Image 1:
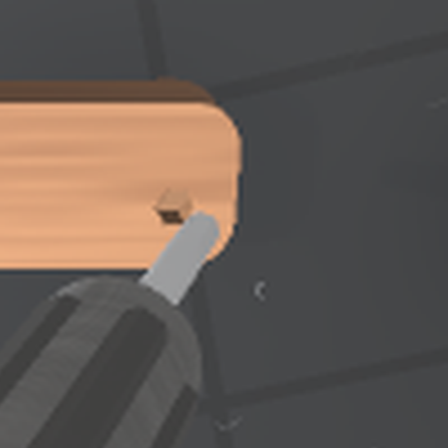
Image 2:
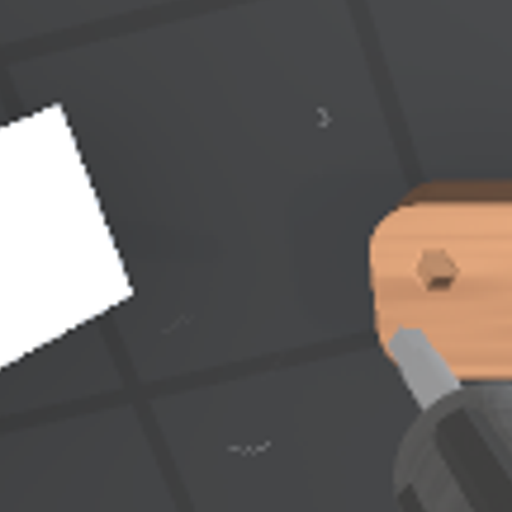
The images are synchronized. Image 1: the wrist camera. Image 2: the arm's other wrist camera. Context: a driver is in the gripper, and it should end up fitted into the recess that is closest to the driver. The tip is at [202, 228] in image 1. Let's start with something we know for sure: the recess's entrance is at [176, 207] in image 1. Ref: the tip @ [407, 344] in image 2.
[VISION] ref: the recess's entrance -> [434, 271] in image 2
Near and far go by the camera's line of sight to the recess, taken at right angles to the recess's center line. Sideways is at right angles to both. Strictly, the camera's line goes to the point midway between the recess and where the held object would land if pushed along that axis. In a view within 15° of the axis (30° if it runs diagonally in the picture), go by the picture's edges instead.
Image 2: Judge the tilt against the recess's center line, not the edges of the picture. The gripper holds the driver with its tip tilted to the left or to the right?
The tip is tilted to the left.

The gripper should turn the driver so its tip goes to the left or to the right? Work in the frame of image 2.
So the tip goes to the right.

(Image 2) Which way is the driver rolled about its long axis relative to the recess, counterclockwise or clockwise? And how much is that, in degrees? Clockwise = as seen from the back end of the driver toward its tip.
Unclear from this view: somewhere between 31 degrees clockwise and 0 degrees. A closer look or another angle would help.

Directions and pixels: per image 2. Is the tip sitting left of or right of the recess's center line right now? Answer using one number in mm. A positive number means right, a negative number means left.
0.3

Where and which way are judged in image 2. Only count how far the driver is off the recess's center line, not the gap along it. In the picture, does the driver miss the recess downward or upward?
It misses downward in the picture.

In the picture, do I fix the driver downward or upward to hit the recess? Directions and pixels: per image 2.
Fix it upward in the picture.

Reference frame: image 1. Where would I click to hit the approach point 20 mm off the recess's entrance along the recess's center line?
[202, 254]

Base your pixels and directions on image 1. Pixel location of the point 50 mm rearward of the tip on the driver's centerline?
[99, 382]

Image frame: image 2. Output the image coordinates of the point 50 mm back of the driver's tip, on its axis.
[503, 492]

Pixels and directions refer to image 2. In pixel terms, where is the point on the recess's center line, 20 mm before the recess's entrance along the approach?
[403, 316]

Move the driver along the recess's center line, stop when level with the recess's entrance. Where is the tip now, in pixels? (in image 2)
[438, 296]

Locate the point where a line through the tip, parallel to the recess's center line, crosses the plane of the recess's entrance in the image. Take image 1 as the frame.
[176, 183]

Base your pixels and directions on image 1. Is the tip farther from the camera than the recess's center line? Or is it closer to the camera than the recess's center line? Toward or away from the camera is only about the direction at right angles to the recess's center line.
Closer
